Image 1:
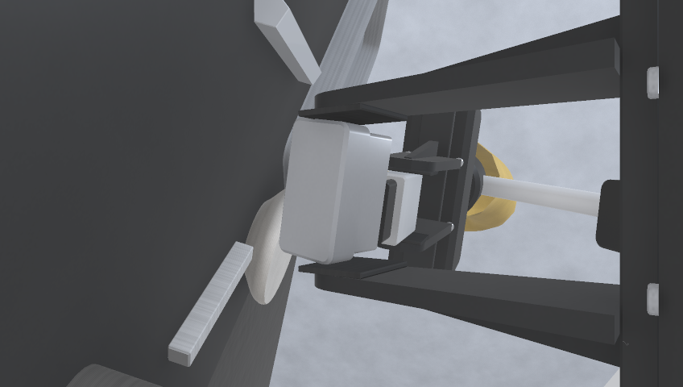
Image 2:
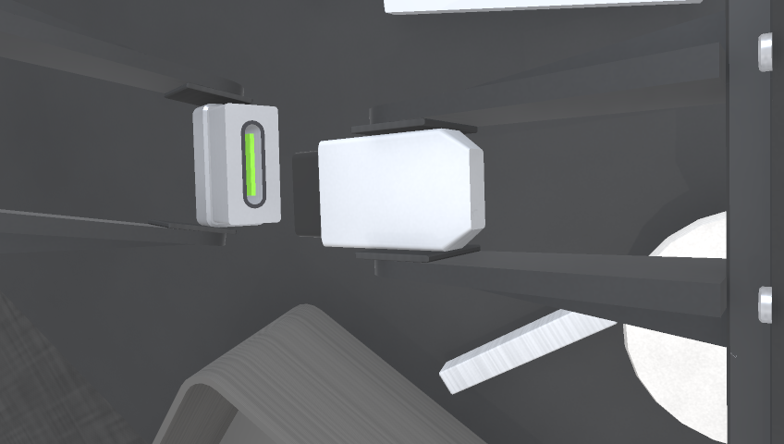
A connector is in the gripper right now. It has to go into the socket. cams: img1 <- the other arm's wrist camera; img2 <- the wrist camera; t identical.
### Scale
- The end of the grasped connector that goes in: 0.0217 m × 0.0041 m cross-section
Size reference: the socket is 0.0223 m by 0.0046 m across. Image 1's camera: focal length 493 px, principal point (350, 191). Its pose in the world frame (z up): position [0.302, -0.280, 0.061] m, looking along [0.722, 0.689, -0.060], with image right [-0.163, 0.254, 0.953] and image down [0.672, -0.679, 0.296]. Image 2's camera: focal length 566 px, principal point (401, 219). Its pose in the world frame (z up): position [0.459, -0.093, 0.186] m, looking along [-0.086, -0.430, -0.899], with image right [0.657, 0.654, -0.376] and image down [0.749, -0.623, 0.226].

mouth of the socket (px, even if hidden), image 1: (362, 190)
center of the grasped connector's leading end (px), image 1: (379, 213)
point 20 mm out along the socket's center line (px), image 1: (396, 190)
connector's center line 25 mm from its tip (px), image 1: (396, 205)
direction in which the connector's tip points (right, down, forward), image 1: [-0.31, 0.07, -0.95]
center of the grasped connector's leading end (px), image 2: (298, 194)
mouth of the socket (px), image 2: (253, 164)
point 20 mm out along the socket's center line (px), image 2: (285, 162)
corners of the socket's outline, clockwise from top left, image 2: (244, 124), (260, 125), (262, 203), (247, 203)
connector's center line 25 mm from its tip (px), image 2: (374, 192)
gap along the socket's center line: 18.7 mm
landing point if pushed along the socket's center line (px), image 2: (268, 194)
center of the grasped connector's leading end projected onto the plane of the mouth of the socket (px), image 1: (347, 215)
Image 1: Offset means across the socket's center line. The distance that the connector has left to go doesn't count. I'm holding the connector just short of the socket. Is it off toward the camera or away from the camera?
It's off away from the camera.
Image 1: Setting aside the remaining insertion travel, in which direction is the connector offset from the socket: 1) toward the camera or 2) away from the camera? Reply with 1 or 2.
2
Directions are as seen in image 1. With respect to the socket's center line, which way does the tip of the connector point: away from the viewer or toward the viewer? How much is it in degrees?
16.7° toward
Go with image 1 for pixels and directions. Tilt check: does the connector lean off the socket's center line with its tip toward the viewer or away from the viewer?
toward
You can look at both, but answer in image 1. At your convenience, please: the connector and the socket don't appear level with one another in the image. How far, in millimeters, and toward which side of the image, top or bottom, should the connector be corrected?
Toward the top, 7.4 mm
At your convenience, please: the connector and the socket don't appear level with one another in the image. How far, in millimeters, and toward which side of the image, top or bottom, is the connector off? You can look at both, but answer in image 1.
Toward the bottom, 7.4 mm
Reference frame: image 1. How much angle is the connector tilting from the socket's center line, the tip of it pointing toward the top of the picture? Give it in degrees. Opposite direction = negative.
-4.8
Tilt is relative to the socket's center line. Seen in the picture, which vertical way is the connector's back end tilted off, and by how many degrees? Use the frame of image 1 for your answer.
Up, 4.8°
